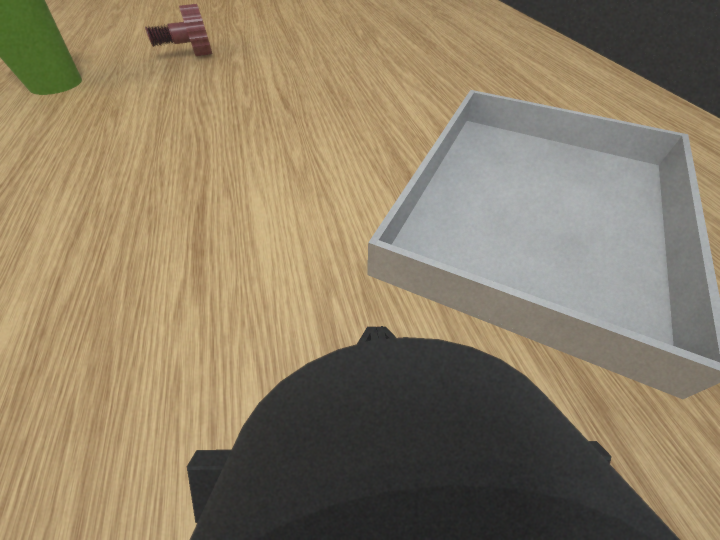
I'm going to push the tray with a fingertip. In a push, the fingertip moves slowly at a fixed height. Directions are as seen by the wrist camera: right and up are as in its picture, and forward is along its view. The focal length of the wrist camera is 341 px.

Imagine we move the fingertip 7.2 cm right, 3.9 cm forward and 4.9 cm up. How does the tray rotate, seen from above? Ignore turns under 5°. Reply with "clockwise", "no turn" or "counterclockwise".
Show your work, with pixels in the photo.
The push goes from [376, 334] to [492, 241].
In the photo, it goes mostly right.
The center of mass is at [540, 205].
The push's line passes through the center of mass.
Pushing right, through the center of mass, slides it with almost no turn.
Answer: no turn
